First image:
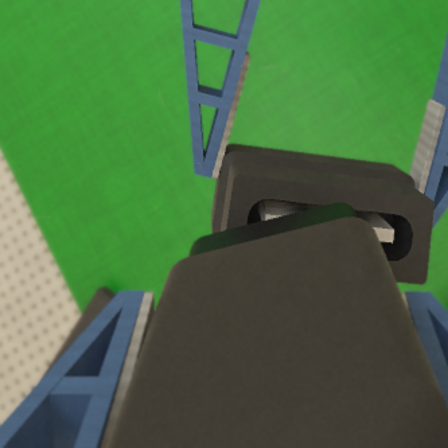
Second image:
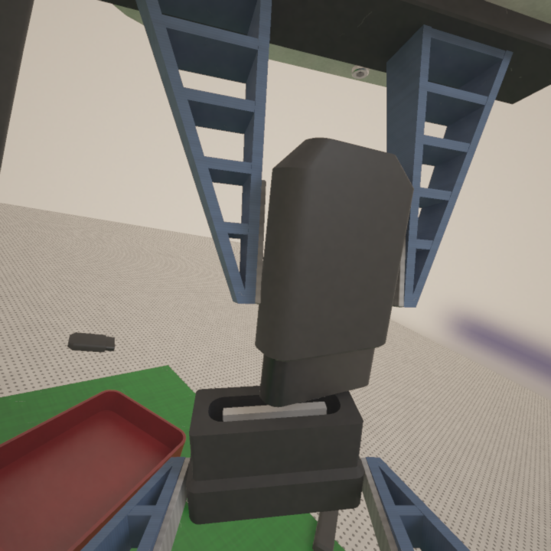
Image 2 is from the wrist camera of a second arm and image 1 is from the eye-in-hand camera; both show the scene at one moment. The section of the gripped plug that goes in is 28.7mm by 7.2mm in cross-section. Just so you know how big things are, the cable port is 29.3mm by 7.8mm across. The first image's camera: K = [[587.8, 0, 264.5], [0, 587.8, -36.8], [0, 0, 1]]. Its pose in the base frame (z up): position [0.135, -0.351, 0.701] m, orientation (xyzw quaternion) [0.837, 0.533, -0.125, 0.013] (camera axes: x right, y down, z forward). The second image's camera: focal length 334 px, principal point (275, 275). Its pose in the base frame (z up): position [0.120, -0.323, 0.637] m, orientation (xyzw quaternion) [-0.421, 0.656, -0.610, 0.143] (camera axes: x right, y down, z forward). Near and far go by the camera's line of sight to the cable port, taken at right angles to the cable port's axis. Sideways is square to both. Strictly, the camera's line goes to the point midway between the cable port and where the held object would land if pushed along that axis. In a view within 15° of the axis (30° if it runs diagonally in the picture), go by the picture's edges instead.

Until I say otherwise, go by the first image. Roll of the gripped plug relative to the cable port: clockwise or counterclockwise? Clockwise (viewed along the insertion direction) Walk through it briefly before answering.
Across its leading end, its midline runs from (191, 260) to (357, 218)
Matched to the cable port, that would run from (190, 226) to (359, 253)
So it's rolled about 23° counterclockwise
Final answer: Counterclockwise

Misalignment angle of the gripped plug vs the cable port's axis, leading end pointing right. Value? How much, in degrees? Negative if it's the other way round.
9

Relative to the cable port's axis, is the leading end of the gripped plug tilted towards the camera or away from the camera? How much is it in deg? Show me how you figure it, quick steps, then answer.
Leading end at (274, 239)
30 mm back along its center line: (275, 353)
If it were straight, that would be at (306, 325)
The difference has a component of 7.6 px away from the camera
At about 8.88 px/mm, that's 7.6 / 8.88 = 0.9 mm
Its back end leans asin(0.9 / 30) = 2° that way, so its leading end points towards the camera
Final answer: Towards, 2°

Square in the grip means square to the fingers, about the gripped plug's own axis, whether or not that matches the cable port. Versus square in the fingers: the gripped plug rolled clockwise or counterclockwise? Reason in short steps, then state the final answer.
Across its leading end, its midline runs from (191, 260) to (357, 218)
Square in the fingers, that would run from (189, 239) to (360, 239)
So it's rolled about 14° counterclockwise
Final answer: Counterclockwise

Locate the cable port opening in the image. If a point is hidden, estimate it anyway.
(330, 230)

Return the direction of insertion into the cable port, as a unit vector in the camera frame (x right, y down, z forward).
[-0.11, 0.13, 0.99]

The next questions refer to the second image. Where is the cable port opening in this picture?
(275, 405)

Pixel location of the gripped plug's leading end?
(317, 388)

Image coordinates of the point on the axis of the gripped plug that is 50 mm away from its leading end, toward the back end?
(350, 161)

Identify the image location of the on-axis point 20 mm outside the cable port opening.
(276, 324)

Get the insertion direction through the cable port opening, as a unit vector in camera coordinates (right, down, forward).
[-0.01, 0.95, 0.32]

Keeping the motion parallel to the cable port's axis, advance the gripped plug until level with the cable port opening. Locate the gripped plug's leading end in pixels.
(316, 396)

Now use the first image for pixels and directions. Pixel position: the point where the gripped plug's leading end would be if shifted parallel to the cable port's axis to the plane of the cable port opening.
(273, 235)
